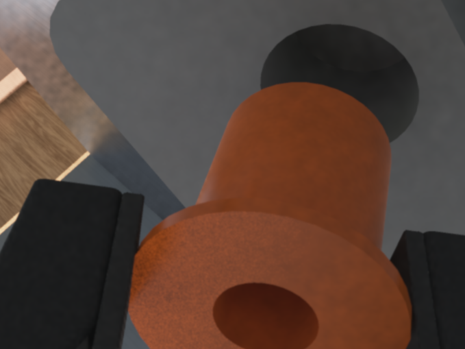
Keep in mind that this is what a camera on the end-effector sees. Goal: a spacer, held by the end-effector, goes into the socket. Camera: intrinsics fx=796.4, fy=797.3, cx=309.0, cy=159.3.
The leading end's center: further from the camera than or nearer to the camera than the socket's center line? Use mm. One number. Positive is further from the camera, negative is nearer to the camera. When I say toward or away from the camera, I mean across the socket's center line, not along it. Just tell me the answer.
2.0
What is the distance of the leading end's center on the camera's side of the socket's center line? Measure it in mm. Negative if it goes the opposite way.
-2.0
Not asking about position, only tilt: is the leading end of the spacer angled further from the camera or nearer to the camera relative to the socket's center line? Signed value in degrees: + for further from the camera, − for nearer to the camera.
4
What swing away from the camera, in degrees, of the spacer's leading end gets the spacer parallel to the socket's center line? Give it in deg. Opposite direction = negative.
-4
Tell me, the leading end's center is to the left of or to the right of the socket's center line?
left
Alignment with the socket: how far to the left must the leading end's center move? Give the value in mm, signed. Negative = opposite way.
-2.3
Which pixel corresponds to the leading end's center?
[306, 154]
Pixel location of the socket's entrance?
[338, 93]
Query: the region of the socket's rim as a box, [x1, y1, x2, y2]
[260, 24, 418, 153]
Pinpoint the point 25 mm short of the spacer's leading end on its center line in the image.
[272, 290]
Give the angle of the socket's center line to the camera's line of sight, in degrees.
37 deg
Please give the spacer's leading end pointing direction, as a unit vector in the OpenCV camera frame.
[0.15, -0.61, 0.78]
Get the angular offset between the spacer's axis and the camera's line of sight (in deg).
38 deg
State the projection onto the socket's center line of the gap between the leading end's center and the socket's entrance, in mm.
12.1 mm
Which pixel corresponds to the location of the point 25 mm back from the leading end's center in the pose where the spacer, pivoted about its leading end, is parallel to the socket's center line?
[269, 299]
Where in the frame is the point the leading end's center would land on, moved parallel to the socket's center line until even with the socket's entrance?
[320, 100]
